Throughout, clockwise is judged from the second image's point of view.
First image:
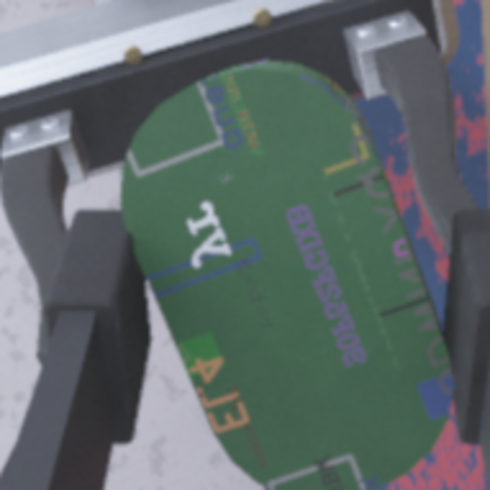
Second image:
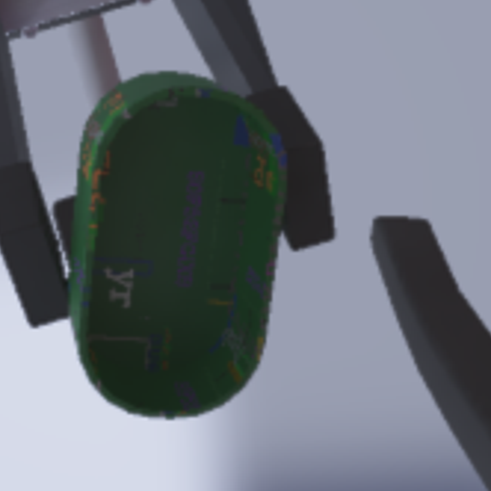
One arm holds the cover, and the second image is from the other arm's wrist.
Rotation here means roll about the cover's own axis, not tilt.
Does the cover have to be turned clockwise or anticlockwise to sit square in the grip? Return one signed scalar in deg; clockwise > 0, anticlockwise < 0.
-21
